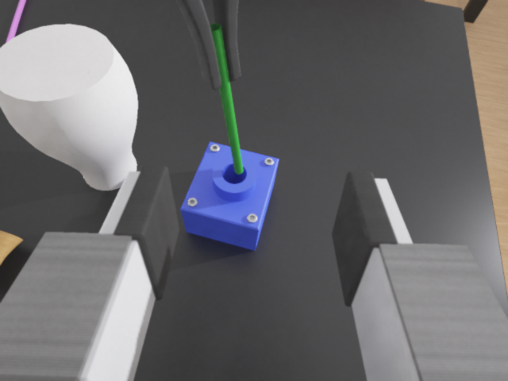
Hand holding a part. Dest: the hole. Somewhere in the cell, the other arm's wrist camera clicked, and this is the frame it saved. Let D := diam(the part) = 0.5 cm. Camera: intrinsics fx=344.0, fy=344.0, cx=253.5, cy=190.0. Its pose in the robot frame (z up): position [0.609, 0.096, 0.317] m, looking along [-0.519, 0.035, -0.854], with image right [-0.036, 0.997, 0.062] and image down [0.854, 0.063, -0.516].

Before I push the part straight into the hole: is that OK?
Not yet. Swing the part's back end 7° to the right, pivoting on its leading end. Then push it straight in.
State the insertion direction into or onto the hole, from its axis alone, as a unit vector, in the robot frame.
[0.00, 0.00, -1.00]
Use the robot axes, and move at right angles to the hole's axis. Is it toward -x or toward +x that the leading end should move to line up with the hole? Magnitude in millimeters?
+x, 2.0 mm
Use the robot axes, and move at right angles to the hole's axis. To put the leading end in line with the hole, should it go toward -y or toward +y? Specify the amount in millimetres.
-y, 2.5 mm
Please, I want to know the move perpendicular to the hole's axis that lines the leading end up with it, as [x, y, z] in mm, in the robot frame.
[2.0, -2.5, 0.0]
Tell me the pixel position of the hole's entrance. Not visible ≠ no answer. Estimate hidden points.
(234, 173)
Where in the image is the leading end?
(239, 170)
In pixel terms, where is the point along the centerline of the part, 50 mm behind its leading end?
(228, 106)
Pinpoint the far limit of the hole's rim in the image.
(234, 163)
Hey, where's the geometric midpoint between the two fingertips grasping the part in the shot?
(222, 80)
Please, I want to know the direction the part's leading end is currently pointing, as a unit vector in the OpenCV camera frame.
[0.07, 0.54, 0.84]
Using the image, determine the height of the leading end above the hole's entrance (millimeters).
0.4 mm
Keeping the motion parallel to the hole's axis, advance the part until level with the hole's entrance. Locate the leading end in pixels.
(239, 171)
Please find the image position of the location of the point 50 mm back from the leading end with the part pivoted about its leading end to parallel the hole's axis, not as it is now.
(241, 109)
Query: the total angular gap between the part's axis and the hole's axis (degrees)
8°
